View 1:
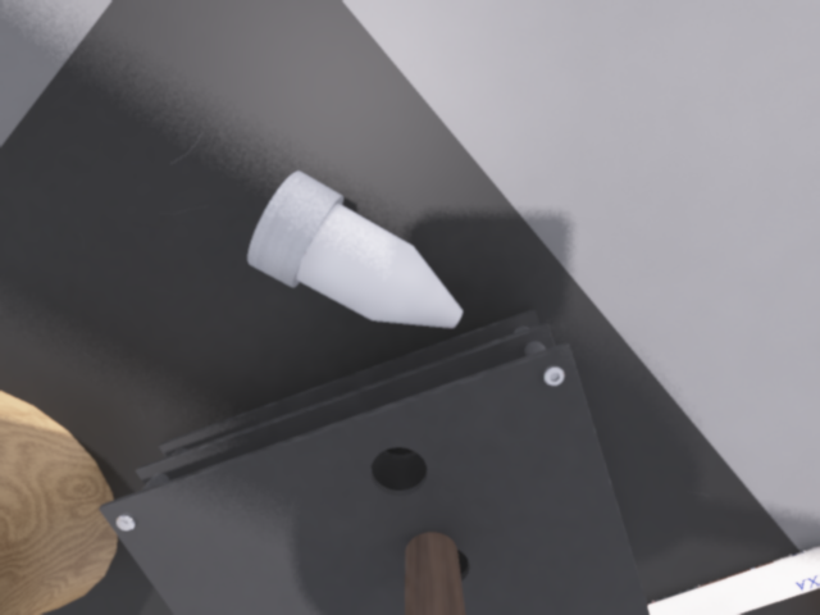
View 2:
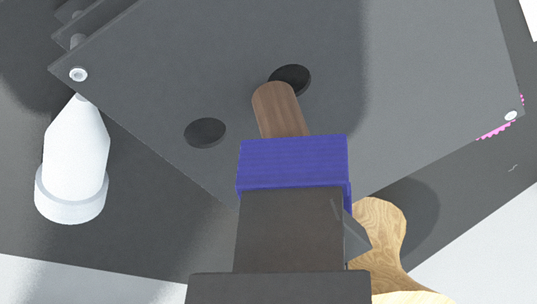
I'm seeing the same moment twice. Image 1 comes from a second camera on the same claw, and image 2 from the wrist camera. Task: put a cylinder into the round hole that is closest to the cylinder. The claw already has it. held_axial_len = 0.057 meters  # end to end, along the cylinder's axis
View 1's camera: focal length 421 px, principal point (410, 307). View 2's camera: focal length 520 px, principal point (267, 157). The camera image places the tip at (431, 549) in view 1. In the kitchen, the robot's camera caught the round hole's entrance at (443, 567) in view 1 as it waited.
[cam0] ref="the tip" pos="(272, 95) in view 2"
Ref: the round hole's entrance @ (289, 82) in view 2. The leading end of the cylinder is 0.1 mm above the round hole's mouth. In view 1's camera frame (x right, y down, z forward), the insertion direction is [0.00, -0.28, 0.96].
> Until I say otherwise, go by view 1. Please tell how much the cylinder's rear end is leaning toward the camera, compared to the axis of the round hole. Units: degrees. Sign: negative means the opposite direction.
0
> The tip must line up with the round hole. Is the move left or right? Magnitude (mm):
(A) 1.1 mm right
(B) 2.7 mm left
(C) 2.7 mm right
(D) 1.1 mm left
C
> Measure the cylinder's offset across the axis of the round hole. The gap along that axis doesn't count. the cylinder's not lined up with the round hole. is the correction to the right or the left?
to the right
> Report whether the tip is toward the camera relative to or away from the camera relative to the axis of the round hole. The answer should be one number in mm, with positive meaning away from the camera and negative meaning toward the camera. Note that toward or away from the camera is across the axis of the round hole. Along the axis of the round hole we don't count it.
-6.1
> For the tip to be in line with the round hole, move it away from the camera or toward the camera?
Away
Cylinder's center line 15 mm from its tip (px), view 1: (434, 605)
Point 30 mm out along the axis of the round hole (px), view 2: (315, 154)
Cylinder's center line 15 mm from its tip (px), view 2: (283, 129)
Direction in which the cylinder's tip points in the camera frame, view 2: [-0.21, -0.73, 0.65]
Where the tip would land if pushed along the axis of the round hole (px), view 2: (272, 95)
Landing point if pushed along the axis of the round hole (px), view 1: (431, 549)
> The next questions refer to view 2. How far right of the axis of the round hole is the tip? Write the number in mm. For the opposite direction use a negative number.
-6.2
